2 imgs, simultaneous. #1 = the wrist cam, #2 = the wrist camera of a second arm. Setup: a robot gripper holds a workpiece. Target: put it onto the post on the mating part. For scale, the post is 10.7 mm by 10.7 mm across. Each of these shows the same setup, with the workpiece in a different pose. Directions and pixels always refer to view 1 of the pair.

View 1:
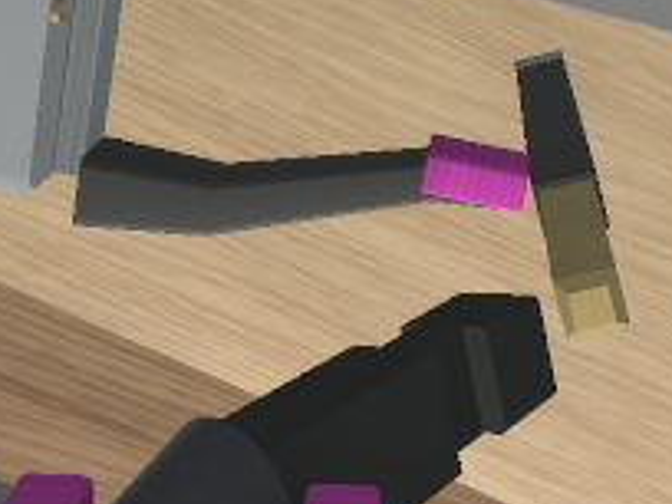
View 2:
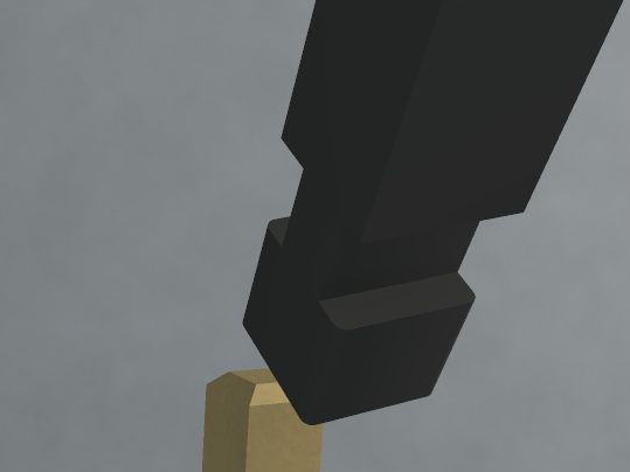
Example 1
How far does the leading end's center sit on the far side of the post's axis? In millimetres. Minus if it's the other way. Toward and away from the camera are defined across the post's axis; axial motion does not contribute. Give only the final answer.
1.6
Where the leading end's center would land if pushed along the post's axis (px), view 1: [504, 327]

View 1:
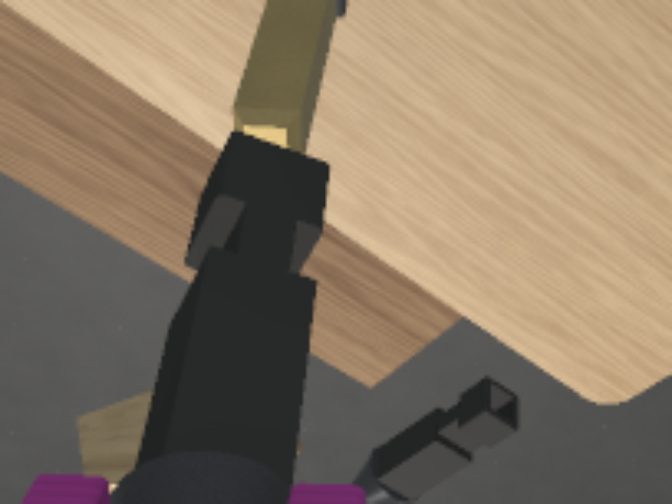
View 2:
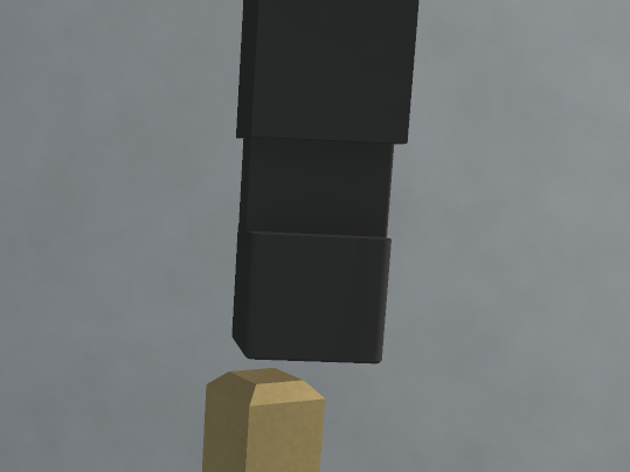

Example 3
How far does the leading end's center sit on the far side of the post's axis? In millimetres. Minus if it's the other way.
5.1
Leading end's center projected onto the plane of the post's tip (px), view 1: [267, 169]

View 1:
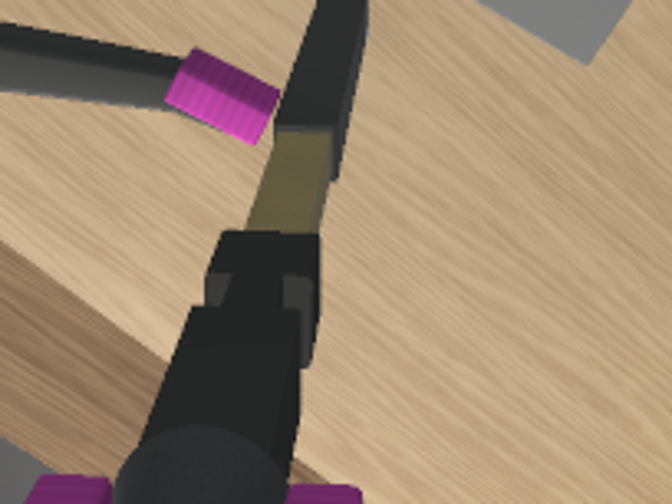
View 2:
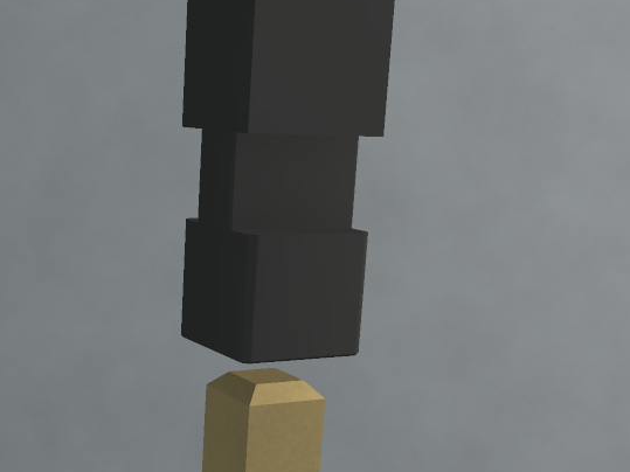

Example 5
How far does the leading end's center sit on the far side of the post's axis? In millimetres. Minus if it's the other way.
0.0
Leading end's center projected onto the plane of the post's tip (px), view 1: [274, 263]
